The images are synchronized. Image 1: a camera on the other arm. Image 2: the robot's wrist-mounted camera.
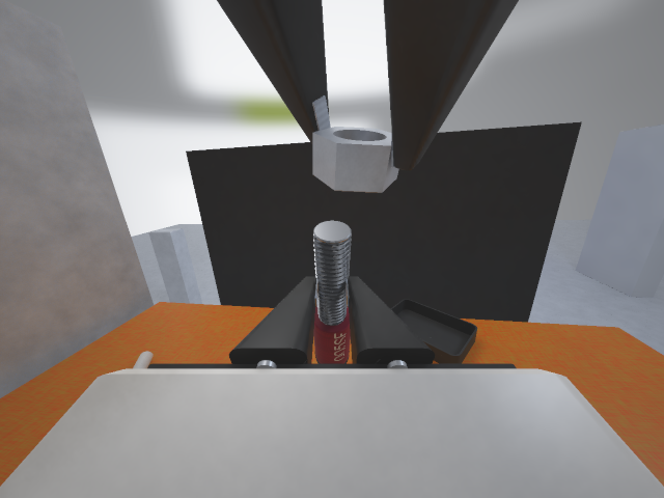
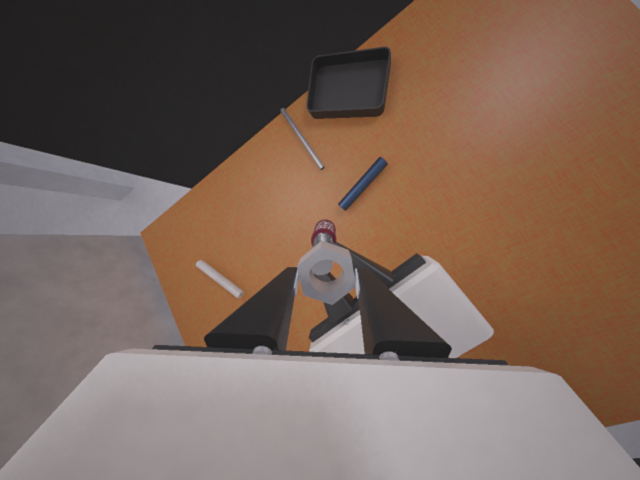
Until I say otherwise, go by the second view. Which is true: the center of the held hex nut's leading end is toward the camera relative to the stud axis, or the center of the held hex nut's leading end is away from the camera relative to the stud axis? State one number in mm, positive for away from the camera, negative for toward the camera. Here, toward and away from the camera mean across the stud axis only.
-7.3
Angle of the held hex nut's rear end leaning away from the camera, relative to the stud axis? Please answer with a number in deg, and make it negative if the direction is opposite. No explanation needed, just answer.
-3
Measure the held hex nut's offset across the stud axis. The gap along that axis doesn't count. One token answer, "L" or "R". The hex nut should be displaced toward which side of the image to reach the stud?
L
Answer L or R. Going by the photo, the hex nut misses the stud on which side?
R
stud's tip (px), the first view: (332, 230)
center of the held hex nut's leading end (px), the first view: (355, 177)
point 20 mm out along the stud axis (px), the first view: (332, 182)
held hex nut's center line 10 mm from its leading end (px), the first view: (358, 147)
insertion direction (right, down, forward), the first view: [0.00, 0.78, 0.63]
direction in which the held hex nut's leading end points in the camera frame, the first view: [-0.05, 0.79, 0.61]
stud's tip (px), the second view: (320, 264)
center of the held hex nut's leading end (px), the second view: (326, 267)
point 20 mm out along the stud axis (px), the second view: (318, 278)
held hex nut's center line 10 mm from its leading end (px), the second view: (326, 273)
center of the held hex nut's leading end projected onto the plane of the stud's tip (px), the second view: (327, 254)
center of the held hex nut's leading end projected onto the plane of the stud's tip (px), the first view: (351, 227)
